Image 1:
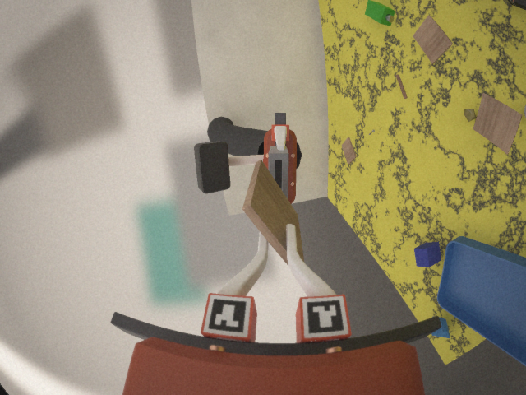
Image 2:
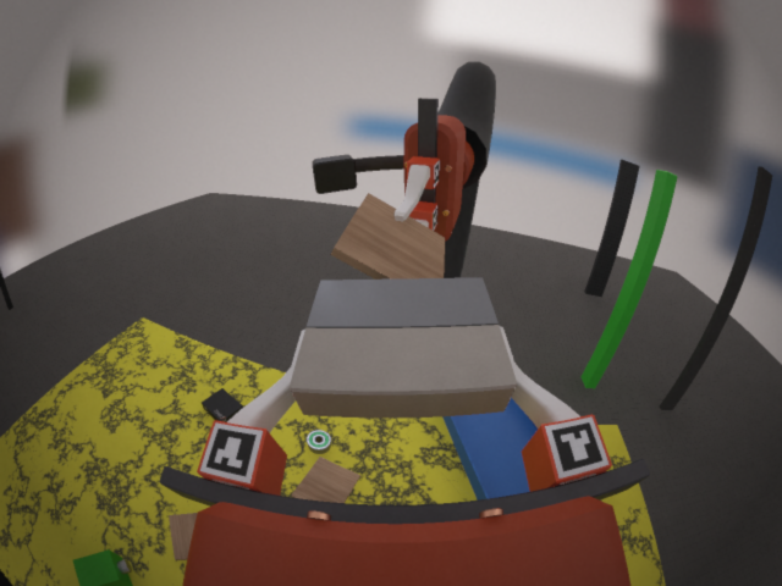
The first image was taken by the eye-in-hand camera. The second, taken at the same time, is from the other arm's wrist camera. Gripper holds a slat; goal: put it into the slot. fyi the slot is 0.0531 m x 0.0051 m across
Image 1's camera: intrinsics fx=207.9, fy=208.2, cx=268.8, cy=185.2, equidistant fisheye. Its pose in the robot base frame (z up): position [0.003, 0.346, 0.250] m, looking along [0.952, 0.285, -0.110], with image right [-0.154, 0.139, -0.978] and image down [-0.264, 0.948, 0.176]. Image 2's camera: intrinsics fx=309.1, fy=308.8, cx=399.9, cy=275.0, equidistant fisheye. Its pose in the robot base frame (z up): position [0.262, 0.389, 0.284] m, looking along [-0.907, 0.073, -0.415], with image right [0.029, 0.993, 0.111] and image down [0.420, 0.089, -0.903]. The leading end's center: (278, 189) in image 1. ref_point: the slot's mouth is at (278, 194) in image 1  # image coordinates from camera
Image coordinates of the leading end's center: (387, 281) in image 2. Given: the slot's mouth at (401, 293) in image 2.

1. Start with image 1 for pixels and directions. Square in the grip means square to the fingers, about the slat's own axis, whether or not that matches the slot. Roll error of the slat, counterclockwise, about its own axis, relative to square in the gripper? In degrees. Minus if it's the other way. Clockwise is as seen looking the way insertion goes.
+31.2
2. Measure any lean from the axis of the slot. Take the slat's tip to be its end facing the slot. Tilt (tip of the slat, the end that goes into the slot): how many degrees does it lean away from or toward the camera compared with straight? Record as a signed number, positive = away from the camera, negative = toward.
-8.1°
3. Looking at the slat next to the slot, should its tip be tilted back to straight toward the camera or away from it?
Its tip should be tilted back away from the camera.
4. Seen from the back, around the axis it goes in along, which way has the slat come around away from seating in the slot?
Counterclockwise
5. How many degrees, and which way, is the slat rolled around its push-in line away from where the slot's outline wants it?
31.2° counterclockwise.
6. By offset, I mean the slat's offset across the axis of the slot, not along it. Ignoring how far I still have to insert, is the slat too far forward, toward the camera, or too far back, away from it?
It's too far forward.
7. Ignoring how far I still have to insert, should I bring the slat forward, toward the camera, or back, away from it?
I should bring it back.
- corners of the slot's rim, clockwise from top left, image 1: (275, 160), (282, 160), (281, 224), (275, 224)
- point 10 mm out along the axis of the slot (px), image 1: (278, 198)
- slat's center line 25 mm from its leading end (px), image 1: (278, 207)
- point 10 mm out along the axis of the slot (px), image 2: (401, 278)
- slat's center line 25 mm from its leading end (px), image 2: (396, 250)
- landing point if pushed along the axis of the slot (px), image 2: (387, 293)
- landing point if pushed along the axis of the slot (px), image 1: (278, 186)
